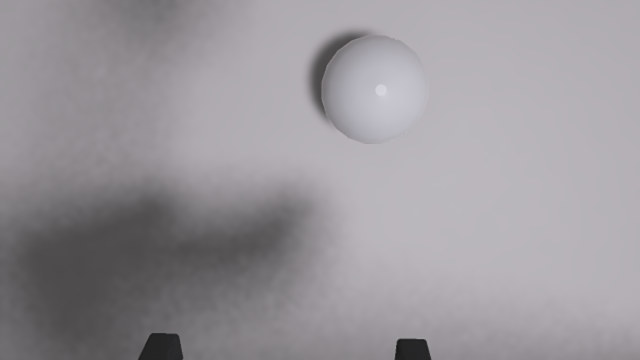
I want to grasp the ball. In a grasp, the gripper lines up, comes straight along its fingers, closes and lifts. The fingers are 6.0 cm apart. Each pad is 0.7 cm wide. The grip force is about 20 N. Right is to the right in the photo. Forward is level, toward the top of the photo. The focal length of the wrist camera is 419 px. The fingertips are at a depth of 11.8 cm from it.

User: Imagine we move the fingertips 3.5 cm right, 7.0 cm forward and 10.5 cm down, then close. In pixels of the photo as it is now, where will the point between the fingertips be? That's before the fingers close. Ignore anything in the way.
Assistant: (377, 94)

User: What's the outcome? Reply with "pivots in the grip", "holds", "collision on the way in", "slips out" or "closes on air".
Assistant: holds
